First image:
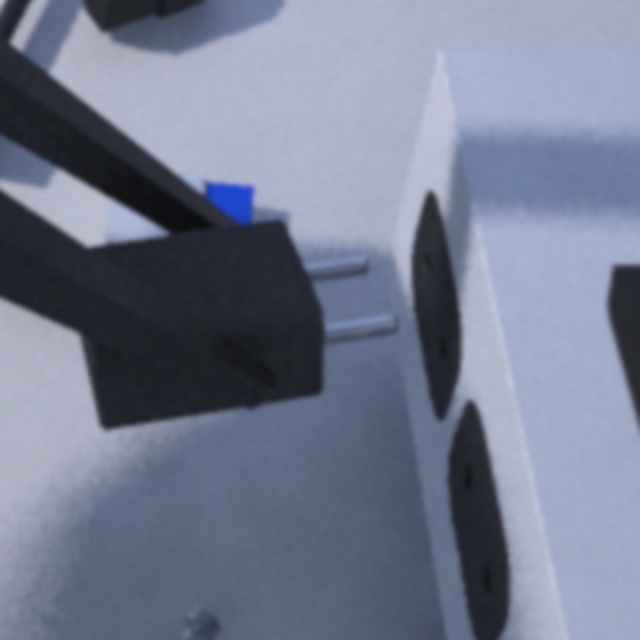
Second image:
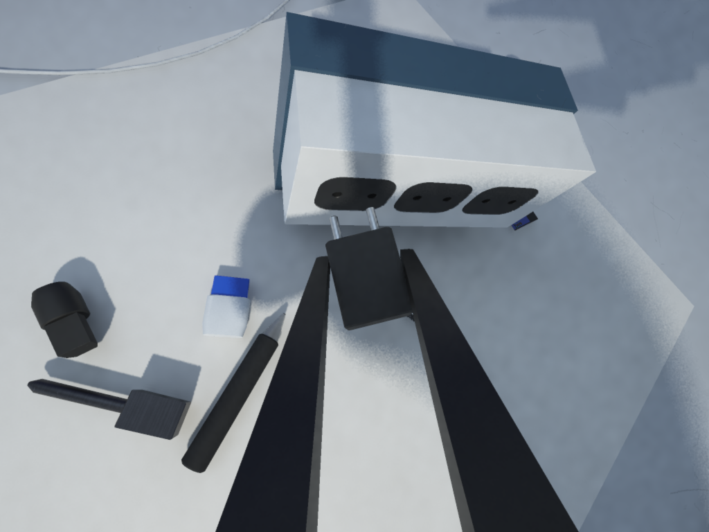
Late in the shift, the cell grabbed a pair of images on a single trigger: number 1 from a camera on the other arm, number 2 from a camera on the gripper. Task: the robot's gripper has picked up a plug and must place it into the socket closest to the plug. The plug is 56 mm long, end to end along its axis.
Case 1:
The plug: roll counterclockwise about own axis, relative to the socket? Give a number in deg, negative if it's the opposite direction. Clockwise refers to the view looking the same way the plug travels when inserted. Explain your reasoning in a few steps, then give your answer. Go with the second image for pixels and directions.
Across its tip, its midline runs from (329, 218) to (373, 207)
Matched to the socket, that would run from (329, 214) to (372, 210)
So it's rolled about 20° counterclockwise
Answer: 20
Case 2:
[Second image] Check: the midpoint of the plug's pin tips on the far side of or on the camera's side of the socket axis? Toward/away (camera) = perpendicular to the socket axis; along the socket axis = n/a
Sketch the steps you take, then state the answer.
The second image: tip at (351, 212), socket at (354, 195)
The first image: tip at (380, 292), socket at (434, 305)
Let g be the gap along the axis, d the offset away from the second image's camera, and s the offset to the right in the second image
s ≈ -2.8 mm
In the second image it looks 8.1 mm out along the axis: 0.87 g + 0.49 d = 8.1
In the first image it looks -2.7 mm across the axis (down is positive): 0.8 d + 0.6 s = -2.7
Solving: g = 10.0 mm, d = -1.3 mm
Answer: camera's side
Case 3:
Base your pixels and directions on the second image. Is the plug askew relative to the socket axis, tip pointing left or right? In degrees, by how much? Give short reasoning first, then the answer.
Tip at (351, 212)
50 mm back along its center line: (376, 308)
If it were straight, that would be at (364, 309)
The difference has a component of 12.4 px right
At about 2.15 px/mm, that's 12.4 / 2.15 = 5.8 mm
Its tail end leans asin(5.8 / 50) = 7° that way, so its tip points left
Answer: left, 7°
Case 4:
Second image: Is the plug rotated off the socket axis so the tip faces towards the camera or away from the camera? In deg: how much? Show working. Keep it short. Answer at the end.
If it were straight, the plug would be seen about 63° from end-on
It's seen about 67° from end-on
Its tail end leans 67 - 63 = 4° away from the camera, so its tip points towards the camera
Answer: towards, 4°
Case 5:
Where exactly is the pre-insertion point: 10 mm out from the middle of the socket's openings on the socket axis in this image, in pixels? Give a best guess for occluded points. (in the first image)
(382, 306)
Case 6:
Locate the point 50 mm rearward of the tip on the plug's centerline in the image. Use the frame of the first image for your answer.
(118, 333)
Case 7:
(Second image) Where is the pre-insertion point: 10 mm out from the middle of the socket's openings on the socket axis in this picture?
(357, 213)
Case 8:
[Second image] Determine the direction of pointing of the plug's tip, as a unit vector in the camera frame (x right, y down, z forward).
[-0.24, -0.94, 0.25]
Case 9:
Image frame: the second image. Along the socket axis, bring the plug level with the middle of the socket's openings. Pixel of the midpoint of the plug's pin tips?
(349, 195)
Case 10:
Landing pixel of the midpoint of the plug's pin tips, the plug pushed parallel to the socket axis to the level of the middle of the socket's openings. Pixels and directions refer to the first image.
(432, 290)
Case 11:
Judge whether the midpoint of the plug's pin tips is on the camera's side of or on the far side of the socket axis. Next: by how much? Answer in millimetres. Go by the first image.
far side, 1.5 mm
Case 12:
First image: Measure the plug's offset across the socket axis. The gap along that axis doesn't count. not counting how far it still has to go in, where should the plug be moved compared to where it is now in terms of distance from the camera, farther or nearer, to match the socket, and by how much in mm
nearer, 1.5 mm
